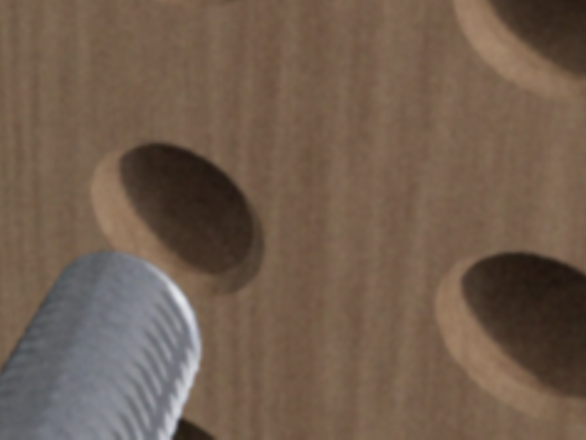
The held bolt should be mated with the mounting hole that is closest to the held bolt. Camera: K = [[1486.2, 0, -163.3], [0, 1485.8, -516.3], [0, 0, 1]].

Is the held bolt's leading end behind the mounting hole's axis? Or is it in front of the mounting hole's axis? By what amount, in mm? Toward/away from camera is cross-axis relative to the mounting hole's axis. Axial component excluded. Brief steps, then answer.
Tip at [124, 325], mounting hole at [175, 218]
Gap along the axis ≈ 19.8 mm
Pushed straight in, it lands at [171, 222]
Its miss has a component of 5.4 px away from the viewer
Scale that way ≈ 5.46 px/mm
Offset = 5.4 / 5.46 = 1.0 mm
=> behind, 1.0 mm
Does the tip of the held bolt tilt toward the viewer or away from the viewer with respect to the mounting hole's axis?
away
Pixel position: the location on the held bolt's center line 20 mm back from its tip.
[82, 409]
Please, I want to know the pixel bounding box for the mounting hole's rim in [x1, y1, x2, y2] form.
[105, 152, 249, 284]
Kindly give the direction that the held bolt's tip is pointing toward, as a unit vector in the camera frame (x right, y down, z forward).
[0.42, 0.03, 0.91]
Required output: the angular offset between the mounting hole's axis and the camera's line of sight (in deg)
44 deg
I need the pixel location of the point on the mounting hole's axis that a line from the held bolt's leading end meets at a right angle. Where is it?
[128, 321]
